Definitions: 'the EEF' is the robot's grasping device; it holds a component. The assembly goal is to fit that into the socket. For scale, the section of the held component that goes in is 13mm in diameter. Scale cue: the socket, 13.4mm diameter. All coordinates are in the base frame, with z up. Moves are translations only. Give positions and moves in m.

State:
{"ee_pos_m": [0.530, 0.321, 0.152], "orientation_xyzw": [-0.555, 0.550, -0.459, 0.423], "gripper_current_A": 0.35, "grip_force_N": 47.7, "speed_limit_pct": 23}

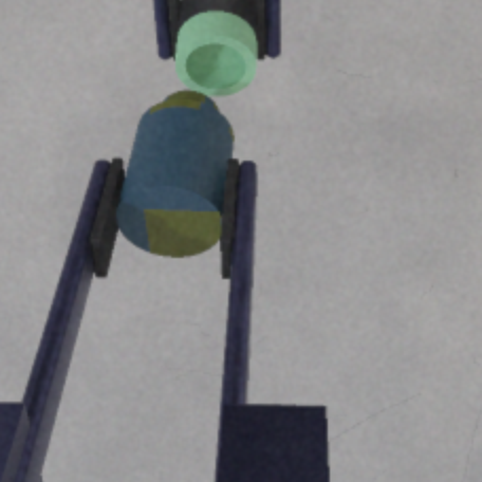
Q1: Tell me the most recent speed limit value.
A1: 23%

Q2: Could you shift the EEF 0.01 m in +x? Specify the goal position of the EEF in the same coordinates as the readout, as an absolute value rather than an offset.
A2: [0.540, 0.321, 0.152]
